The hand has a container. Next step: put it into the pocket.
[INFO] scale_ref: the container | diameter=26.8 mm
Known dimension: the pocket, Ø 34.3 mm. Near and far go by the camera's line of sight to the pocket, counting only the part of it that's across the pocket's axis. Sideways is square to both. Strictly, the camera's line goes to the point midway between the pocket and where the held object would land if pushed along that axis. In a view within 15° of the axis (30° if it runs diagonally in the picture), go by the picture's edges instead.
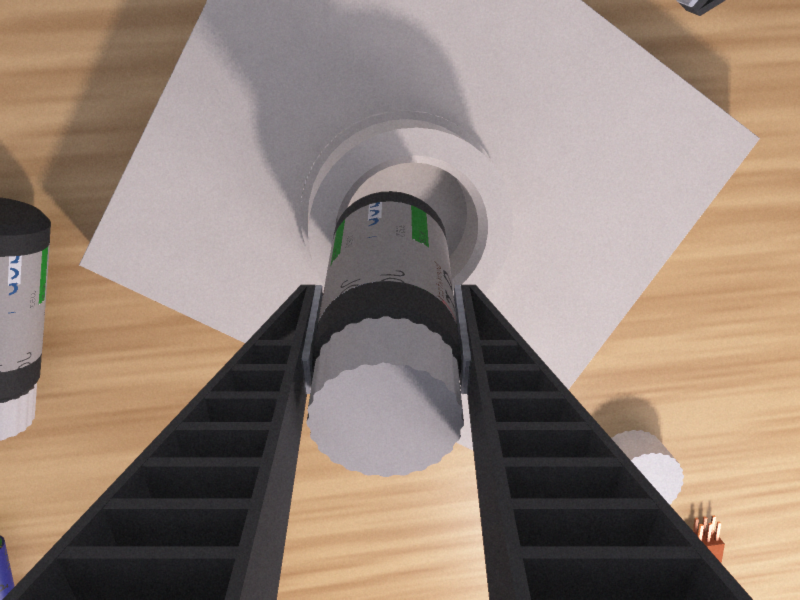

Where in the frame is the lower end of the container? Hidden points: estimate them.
[390, 239]

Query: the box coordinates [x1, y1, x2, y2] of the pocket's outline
[343, 164, 480, 297]

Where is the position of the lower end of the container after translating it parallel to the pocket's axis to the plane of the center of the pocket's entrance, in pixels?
[388, 233]

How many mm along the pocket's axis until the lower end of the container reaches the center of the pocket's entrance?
4.3 mm

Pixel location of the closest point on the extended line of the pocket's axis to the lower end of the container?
[415, 238]

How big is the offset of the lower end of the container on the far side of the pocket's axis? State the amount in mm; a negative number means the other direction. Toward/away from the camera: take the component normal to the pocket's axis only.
-2.6

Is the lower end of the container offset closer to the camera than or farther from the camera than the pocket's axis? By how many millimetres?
2.6 mm closer

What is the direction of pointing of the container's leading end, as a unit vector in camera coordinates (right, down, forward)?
[0.00, -0.56, 0.83]

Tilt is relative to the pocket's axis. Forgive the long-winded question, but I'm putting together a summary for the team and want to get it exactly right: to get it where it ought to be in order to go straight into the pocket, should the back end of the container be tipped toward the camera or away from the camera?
Toward

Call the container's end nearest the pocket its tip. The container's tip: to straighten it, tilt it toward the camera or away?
Away, by 8°.

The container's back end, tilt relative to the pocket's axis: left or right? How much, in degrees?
11 degrees left

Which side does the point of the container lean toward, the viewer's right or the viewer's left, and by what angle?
The viewer's right, 11°

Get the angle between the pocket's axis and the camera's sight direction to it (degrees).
19

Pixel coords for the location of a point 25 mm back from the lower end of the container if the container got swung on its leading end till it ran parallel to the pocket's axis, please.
[404, 274]

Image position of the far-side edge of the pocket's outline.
[438, 291]

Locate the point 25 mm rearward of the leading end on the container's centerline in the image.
[388, 297]

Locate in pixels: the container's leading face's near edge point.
[369, 199]

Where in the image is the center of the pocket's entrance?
[412, 233]
